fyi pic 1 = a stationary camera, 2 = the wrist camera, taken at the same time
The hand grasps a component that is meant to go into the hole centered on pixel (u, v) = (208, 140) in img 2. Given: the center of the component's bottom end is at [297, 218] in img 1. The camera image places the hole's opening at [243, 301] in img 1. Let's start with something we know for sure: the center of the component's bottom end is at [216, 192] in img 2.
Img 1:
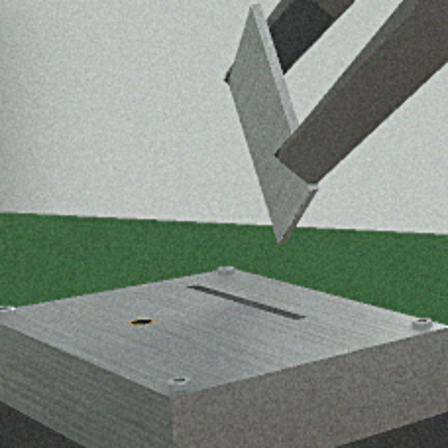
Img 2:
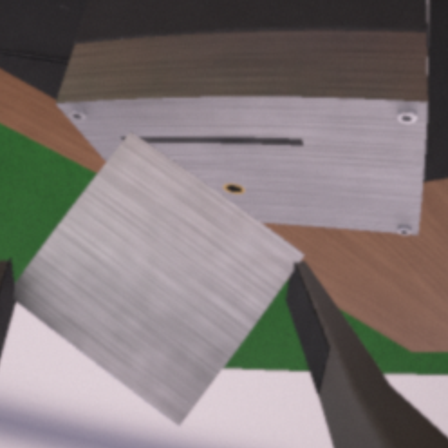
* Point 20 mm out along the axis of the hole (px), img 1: [240, 235]
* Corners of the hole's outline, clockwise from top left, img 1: [185, 286], [197, 284], [308, 317], [295, 320]
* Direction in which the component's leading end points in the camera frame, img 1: [0.31, 0.94, -0.16]
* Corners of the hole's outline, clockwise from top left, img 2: [120, 136], [301, 138], [303, 146], [125, 143]
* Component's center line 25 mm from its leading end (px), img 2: [162, 264]
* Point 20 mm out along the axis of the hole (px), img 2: [197, 196]
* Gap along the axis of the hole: 25 mm
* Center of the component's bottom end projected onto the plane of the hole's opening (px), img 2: [230, 116]
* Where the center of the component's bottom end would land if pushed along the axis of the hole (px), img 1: [300, 299]

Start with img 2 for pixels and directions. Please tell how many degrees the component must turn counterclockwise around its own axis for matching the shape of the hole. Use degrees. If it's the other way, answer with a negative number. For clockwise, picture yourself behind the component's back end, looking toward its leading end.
22

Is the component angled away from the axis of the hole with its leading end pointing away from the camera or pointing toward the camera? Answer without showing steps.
Toward

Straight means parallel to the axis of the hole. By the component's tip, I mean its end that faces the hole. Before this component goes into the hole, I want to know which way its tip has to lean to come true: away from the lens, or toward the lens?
Away from the lens

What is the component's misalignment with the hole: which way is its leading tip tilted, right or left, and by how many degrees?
Right, 25 degrees

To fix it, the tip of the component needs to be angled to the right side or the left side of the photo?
It needs to be angled to the left side.

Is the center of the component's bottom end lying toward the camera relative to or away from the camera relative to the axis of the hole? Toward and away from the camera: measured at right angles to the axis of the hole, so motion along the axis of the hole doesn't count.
Toward

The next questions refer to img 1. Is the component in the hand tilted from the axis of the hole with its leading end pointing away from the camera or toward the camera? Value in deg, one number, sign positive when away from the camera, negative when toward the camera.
-23

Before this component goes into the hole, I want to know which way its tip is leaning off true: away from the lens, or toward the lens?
Toward the lens

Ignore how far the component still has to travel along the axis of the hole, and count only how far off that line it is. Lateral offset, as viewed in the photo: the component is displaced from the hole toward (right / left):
Right
